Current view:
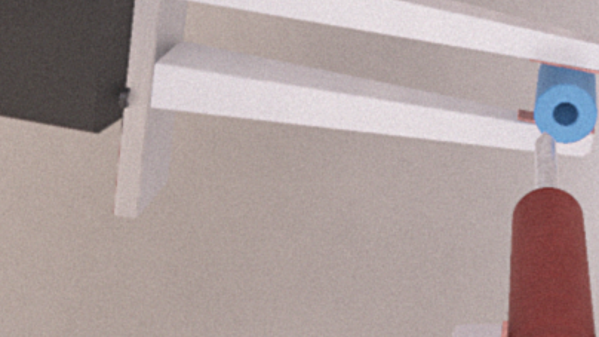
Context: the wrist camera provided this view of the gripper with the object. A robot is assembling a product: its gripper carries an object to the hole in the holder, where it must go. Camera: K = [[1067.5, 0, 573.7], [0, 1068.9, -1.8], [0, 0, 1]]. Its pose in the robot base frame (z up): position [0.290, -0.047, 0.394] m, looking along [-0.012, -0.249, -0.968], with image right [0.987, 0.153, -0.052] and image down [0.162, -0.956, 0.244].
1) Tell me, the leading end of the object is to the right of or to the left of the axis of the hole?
left
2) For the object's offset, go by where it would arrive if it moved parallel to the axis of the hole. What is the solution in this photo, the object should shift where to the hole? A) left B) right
B
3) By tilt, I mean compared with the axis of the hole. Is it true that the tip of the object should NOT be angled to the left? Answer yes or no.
yes
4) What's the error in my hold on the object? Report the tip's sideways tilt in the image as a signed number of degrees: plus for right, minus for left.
-2°
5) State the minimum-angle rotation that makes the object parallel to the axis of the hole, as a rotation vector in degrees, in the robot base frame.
[0, -2, 0]
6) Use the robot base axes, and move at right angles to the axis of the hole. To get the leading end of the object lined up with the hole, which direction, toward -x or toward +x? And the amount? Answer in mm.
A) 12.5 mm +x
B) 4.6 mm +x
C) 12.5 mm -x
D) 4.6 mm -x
B
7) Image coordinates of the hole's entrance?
(565, 114)
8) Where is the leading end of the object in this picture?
(545, 132)
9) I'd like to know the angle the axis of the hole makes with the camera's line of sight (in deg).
21°
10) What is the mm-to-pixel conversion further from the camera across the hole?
4.1
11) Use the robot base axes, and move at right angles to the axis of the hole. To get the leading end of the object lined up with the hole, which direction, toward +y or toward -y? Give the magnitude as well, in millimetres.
-y, 4.1 mm
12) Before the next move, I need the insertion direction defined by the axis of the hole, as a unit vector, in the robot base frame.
[-0.05, 0.01, -1.00]
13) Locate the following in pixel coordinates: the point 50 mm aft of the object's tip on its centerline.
(548, 251)
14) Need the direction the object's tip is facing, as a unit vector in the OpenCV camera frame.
[-0.04, -0.26, 0.96]
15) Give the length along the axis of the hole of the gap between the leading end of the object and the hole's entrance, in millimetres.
22.8 mm
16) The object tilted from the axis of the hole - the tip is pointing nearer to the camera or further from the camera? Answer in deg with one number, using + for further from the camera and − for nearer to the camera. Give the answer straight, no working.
0
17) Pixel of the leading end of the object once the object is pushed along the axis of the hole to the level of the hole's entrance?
(548, 94)
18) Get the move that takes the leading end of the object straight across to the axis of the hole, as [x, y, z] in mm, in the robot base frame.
[4.6, -4.1, -0.3]
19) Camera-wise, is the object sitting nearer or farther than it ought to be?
nearer
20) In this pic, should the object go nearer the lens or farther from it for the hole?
Farther
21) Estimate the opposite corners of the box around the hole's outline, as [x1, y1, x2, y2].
[552, 102, 578, 126]
